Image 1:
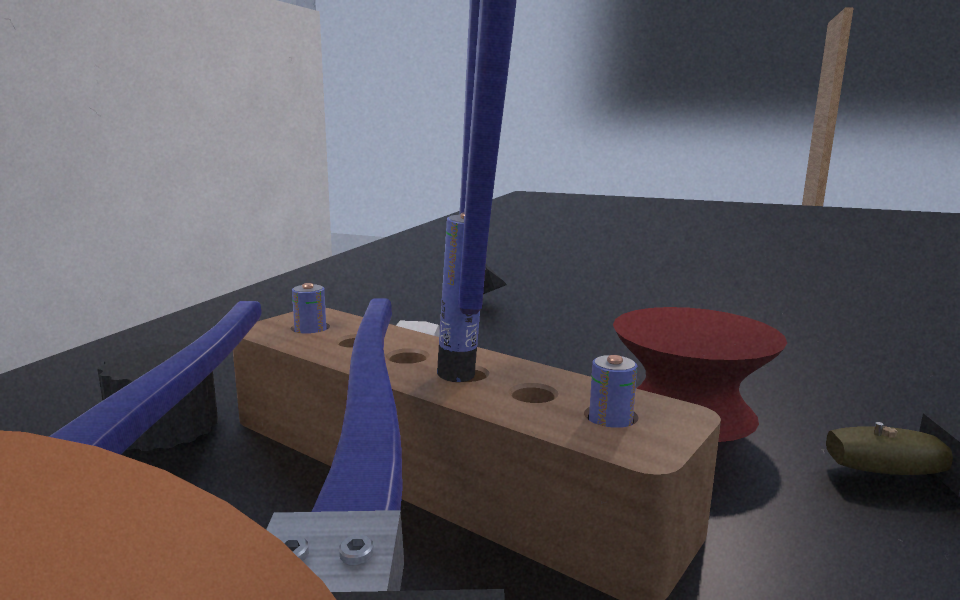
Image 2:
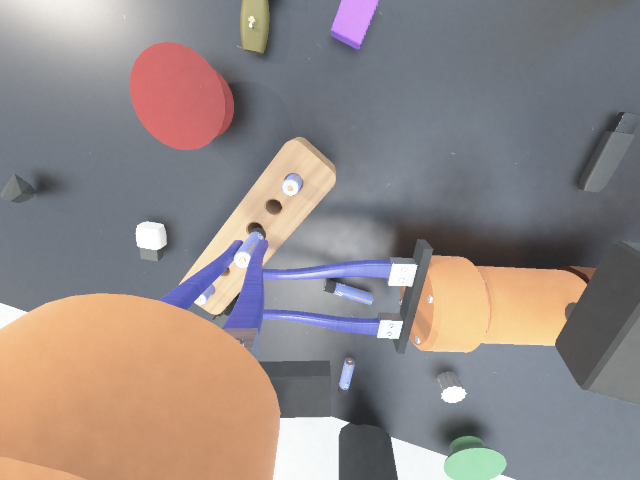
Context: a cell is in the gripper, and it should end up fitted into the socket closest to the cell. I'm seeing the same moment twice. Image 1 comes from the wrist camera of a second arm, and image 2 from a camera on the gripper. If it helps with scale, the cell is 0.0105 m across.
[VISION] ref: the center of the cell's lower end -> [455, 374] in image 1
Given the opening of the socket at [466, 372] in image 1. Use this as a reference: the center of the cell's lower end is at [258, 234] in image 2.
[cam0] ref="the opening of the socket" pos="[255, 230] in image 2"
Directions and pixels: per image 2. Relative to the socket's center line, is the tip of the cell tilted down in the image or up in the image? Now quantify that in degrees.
Down, 4°
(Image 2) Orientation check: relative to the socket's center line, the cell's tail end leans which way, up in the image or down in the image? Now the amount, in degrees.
Up, 4°
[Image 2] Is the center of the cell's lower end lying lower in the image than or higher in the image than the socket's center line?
Lower
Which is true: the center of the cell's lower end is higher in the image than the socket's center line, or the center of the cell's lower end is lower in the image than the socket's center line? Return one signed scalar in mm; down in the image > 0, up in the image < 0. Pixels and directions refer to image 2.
3.1
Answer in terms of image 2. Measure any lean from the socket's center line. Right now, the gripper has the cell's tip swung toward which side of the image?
Left
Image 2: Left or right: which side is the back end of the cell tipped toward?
Right
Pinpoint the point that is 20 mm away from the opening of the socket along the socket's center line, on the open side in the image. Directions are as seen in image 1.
[466, 304]
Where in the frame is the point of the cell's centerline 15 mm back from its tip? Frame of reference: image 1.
[459, 324]
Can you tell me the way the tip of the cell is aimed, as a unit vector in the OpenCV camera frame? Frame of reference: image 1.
[-0.08, 0.94, 0.32]
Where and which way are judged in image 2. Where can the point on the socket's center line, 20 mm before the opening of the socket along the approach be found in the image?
[246, 241]
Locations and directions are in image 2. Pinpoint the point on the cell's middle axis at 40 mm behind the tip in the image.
[244, 257]
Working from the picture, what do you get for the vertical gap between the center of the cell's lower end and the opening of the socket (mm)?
0.6 mm
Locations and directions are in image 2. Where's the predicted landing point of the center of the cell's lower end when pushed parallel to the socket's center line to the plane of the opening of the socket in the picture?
[259, 234]
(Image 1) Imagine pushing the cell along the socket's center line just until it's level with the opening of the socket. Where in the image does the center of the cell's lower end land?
[455, 376]
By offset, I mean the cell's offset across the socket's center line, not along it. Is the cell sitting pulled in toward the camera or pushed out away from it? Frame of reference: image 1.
Pulled in toward the camera, 2.7 mm.
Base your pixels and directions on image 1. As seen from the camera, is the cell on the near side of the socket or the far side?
near
